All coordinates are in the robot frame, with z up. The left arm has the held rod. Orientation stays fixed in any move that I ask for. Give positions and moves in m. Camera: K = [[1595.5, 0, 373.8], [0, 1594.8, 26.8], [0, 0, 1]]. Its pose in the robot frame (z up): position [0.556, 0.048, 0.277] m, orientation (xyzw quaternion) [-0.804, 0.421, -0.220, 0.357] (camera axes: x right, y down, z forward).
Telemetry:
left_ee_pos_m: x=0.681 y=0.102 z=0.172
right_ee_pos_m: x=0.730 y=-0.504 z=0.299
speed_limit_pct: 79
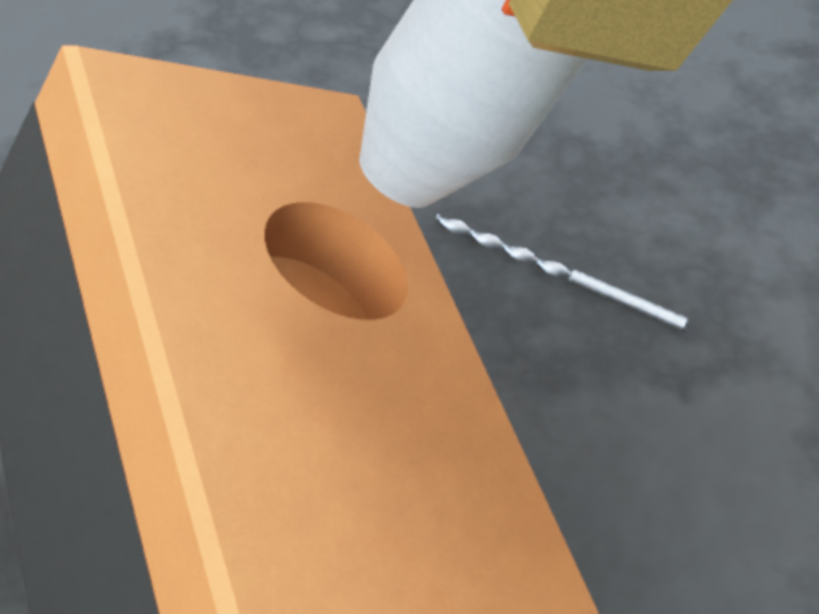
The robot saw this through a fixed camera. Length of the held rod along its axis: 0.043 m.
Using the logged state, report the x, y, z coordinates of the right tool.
x=0.730 y=-0.504 z=0.299
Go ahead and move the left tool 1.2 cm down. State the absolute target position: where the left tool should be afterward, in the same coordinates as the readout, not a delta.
x=0.681 y=0.102 z=0.160
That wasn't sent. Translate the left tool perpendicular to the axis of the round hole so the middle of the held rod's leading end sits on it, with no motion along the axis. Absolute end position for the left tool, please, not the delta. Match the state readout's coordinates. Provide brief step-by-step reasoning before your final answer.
Now at x=0.681 y=0.102 z=0.172
Move by x=0.027 y=0.008 z=-0.008
x: 0.681 + 0.027 = 0.708
y: 0.102 + 0.008 = 0.110
z: 0.172 - 0.008 = 0.164
So: x=0.708 y=0.110 z=0.164
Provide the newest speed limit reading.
79%
